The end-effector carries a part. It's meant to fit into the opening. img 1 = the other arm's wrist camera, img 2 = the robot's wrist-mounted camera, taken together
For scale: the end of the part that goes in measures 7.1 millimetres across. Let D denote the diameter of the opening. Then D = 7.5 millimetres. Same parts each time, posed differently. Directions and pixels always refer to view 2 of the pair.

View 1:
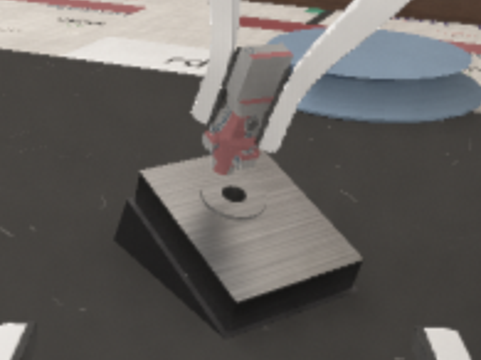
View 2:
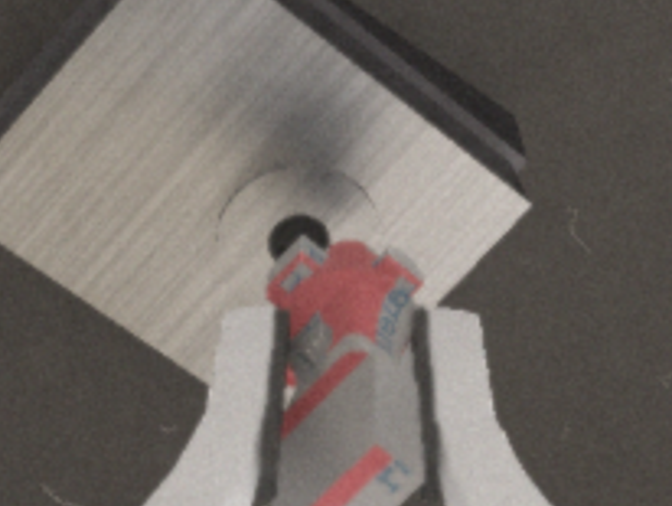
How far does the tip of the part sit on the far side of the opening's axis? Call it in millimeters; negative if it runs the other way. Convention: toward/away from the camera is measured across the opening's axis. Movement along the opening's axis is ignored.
-1

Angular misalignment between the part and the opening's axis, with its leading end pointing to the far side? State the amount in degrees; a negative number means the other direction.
+1.1

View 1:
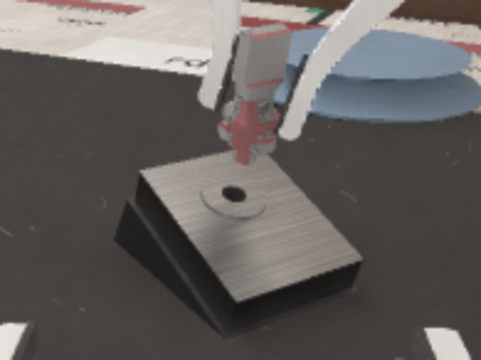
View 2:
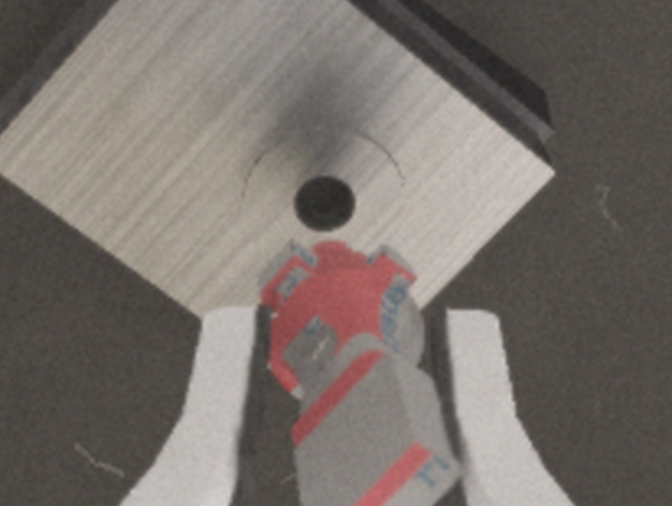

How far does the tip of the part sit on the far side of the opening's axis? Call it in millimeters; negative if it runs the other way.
+2

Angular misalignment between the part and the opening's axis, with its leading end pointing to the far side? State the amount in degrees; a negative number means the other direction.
-0.4

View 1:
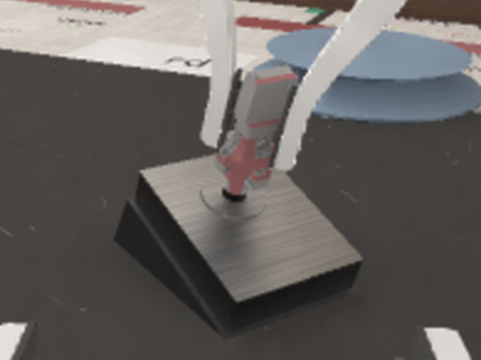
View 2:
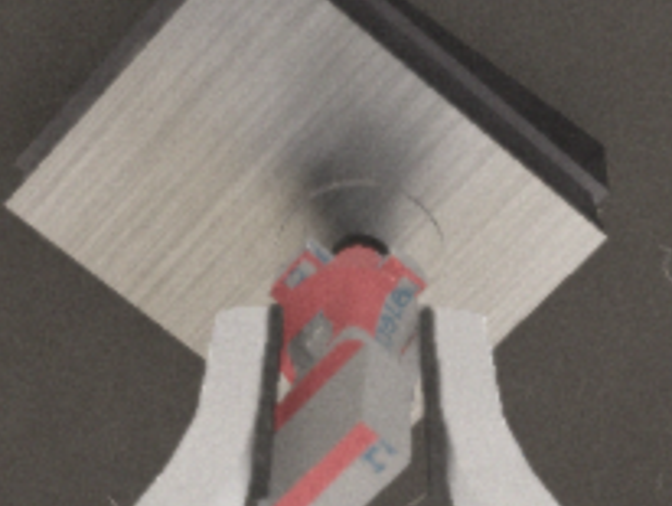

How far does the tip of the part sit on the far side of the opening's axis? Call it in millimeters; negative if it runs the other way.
0

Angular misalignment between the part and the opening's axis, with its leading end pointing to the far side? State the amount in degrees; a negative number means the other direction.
+2.9

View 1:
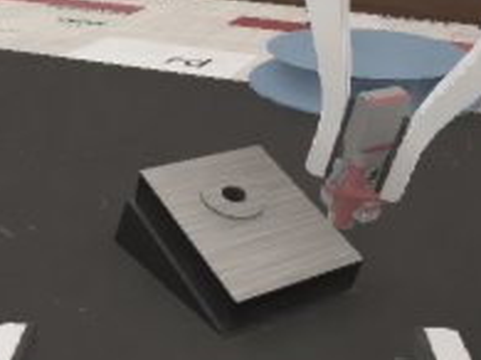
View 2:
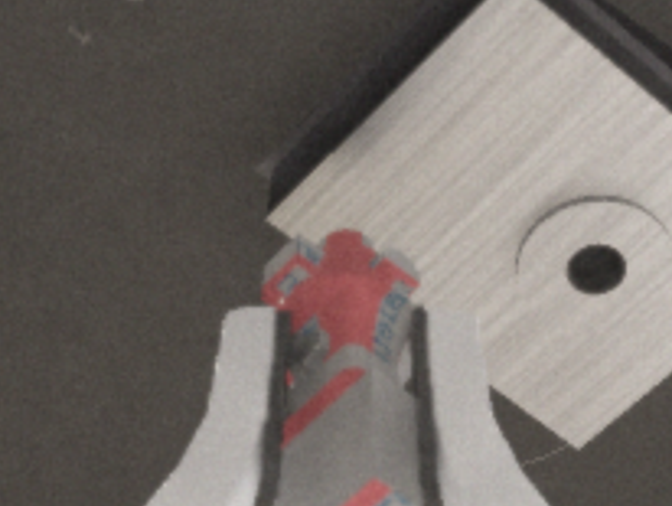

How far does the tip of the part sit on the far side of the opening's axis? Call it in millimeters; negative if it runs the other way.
-15

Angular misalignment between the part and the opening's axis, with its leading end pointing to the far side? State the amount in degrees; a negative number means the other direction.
-0.5
